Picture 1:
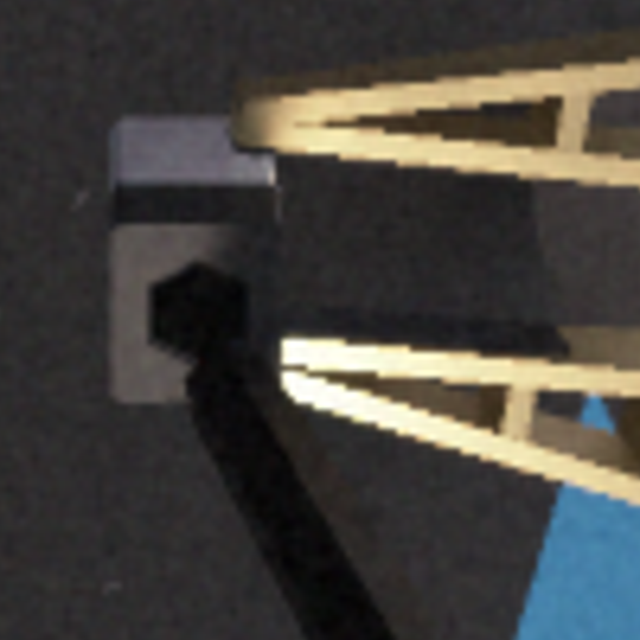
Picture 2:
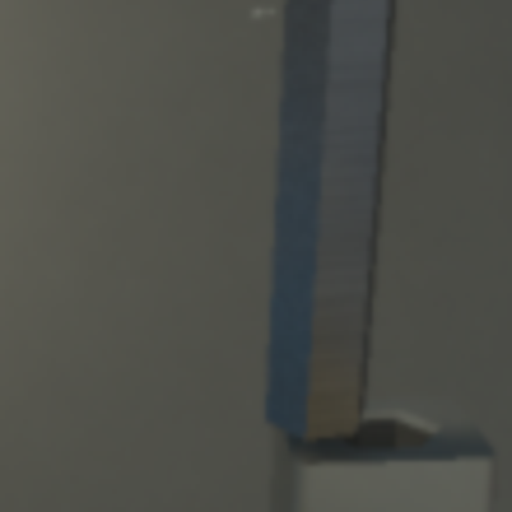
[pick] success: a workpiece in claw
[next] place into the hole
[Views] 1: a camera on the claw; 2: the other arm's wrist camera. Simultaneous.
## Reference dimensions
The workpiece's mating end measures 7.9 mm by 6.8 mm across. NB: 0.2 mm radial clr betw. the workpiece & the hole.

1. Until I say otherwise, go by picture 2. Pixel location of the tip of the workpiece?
(315, 419)
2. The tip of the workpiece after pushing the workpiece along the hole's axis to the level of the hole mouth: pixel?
(314, 441)
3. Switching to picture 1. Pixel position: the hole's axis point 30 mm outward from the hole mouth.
(212, 484)
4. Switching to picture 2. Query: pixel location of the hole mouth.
(380, 429)
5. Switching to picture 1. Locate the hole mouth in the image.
(198, 314)
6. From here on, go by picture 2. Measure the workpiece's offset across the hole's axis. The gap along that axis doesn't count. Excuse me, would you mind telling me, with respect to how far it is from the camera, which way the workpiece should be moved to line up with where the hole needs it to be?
Farther from the camera
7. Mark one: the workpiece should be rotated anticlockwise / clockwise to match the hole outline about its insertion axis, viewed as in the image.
clockwise
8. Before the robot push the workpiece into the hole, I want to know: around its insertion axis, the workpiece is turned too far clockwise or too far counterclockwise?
Too far counterclockwise
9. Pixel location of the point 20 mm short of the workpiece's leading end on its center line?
(330, 168)
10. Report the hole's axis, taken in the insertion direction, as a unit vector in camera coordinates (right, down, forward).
[-0.02, 0.97, 0.22]
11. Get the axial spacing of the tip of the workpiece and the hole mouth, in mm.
1.8
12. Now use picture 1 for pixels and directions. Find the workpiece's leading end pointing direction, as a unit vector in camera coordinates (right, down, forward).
[-0.26, -0.32, 0.91]
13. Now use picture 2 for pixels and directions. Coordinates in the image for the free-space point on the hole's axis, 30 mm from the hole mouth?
(393, 35)
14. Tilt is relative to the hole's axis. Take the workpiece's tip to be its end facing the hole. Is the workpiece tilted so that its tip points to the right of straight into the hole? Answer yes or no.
no
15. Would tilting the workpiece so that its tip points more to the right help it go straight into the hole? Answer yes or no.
yes
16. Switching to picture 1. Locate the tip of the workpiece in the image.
(227, 386)
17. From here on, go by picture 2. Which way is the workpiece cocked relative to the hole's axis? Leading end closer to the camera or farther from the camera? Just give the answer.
farther
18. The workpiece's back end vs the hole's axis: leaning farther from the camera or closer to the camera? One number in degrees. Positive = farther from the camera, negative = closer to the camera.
-11
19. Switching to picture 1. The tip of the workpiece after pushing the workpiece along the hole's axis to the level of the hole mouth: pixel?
(226, 377)
